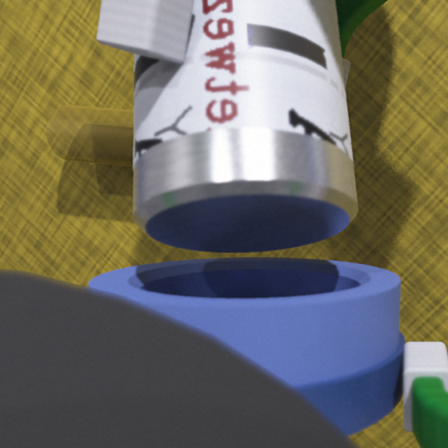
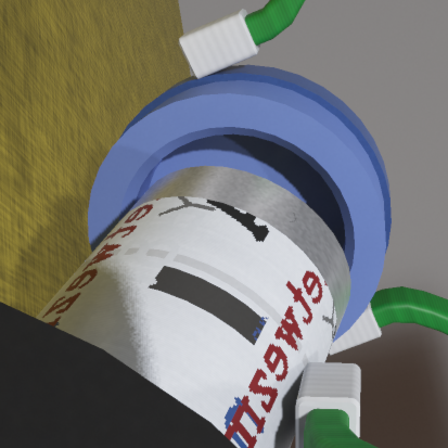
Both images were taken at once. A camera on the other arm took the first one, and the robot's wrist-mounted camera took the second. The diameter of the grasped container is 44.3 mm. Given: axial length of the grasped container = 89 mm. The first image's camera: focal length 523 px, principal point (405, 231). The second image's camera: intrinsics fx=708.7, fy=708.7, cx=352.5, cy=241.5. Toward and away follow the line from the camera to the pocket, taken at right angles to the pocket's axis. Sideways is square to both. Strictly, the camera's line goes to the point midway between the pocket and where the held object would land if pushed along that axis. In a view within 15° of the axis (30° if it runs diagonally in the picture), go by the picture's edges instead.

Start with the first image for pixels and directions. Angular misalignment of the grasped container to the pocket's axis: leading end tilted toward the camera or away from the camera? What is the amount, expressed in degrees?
21° toward
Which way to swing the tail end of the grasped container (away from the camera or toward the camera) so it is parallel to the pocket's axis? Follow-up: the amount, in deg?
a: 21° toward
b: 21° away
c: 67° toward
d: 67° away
a
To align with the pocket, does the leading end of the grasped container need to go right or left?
right
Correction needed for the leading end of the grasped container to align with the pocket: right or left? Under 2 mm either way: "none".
none
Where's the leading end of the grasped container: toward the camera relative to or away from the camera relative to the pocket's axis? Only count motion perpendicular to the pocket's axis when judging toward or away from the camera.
toward
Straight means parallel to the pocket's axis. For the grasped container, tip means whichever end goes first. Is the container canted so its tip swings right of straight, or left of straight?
Right
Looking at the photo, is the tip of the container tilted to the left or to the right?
To the right.
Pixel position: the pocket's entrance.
(256, 275)
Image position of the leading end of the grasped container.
(253, 228)
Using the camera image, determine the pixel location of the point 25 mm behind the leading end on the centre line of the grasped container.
(247, 119)
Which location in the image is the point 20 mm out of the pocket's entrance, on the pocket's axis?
(258, 182)
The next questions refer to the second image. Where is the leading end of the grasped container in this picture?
(244, 257)
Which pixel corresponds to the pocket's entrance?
(237, 242)
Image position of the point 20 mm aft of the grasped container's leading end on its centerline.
(200, 329)
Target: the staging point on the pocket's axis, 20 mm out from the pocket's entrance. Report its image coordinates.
(218, 285)
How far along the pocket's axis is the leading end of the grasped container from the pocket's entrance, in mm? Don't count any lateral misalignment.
10.5 mm
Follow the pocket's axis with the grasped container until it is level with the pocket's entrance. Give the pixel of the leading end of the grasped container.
(252, 236)
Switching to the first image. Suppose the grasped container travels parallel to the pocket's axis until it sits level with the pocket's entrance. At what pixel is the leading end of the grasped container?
(252, 278)
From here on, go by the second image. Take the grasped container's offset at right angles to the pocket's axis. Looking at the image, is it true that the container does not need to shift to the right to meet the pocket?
Yes
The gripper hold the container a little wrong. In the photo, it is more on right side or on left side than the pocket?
Right side
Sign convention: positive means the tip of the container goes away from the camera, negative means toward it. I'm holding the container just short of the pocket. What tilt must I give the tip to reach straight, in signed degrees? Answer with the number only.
20
